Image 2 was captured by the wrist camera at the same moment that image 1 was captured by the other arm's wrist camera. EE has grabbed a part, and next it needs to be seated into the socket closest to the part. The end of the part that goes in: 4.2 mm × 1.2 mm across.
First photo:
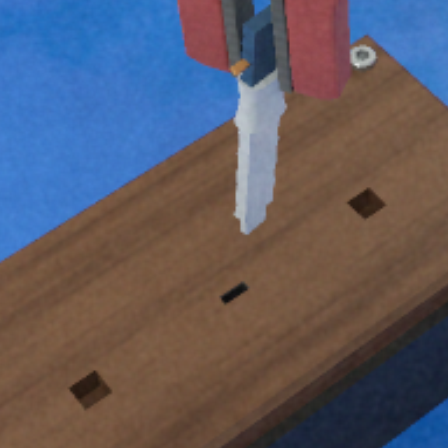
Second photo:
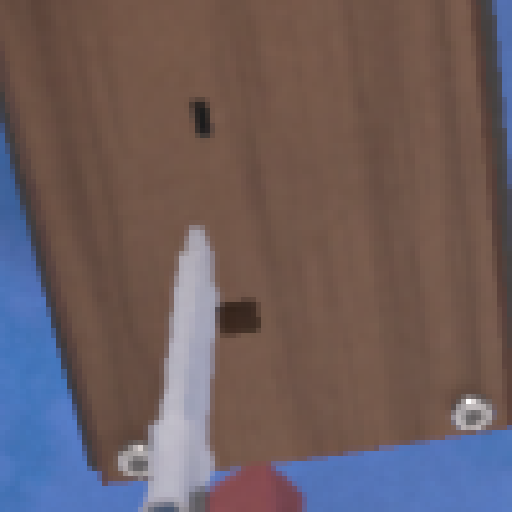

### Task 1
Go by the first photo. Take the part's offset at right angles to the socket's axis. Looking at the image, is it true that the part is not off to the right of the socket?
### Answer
No

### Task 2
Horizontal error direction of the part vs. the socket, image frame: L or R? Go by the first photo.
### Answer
R

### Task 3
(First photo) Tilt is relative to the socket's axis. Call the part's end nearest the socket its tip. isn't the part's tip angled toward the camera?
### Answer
no

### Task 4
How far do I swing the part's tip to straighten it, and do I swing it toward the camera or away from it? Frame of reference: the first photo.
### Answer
3°, toward the camera

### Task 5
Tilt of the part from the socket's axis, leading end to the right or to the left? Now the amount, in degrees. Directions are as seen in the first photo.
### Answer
Left, 7 degrees

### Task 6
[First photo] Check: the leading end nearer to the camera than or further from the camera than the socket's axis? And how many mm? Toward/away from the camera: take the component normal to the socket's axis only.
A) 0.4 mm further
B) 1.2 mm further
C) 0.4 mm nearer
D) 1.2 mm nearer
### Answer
B

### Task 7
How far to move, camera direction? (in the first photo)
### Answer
1.2 mm toward the camera.
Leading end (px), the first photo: [252, 225]
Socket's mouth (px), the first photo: [234, 292]
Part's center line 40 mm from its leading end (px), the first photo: [263, 59]
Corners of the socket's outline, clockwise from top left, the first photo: [220, 297], [242, 282], [248, 288], [225, 303]
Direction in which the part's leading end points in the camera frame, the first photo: [-0.10, 0.60, 0.79]
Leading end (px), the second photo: [201, 241]
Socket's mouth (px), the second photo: [201, 119]
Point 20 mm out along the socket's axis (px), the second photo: [206, 228]
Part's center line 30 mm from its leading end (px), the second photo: [180, 462]
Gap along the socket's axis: 15.9 mm
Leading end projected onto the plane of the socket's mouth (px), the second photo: [197, 155]
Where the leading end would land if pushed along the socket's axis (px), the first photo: [261, 282]
